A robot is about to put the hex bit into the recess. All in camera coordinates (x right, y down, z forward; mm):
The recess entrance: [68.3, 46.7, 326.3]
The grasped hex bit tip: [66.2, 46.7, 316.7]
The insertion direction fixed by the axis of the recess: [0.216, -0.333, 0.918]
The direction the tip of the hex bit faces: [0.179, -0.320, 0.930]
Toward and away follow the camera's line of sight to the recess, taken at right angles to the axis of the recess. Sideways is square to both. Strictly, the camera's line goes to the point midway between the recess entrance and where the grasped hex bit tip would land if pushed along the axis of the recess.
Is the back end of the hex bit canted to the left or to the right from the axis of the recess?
right
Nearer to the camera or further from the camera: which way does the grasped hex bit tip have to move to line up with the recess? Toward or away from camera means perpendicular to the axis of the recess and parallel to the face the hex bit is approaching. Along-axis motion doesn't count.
further
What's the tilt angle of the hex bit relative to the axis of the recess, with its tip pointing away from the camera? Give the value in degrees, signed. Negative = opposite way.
1
